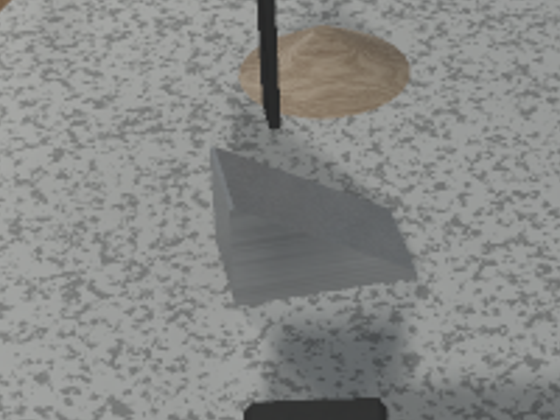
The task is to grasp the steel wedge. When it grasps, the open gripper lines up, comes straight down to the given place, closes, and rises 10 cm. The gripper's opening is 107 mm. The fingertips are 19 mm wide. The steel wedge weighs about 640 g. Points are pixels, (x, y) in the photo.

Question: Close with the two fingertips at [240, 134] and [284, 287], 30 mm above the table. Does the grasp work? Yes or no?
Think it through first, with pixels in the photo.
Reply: Way in: clear.
The fingers overlap it by 14 mm from their tips.
Width at the pads: 44 mm
Once gripped, the pads press on it head-on.
Weight: about 640 g
Center of mass: [287, 231], 10 mm horizontally from the middle of where it's gripped
The pads can hold that.
Answer: Yes
